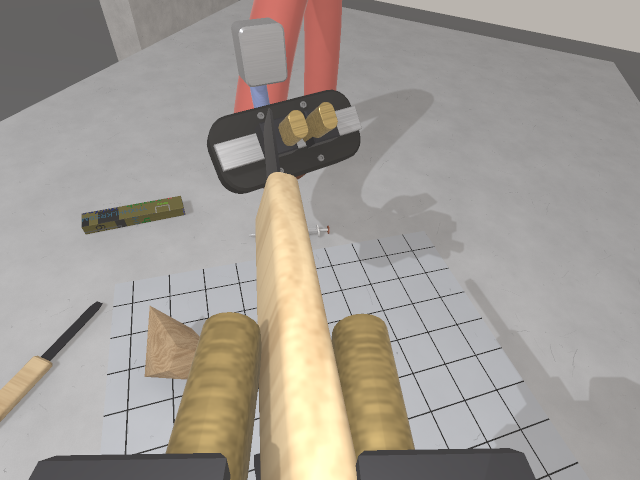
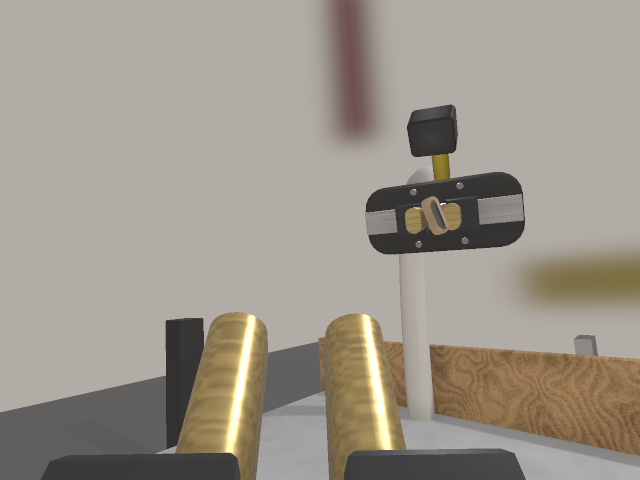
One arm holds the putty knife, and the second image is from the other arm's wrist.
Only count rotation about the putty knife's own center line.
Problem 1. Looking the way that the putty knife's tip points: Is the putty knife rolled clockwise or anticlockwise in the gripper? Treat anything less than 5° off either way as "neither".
Clockwise
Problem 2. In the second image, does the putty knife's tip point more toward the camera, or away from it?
Toward
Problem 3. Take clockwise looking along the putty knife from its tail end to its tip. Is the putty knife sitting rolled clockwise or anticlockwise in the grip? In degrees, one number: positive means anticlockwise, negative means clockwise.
-16
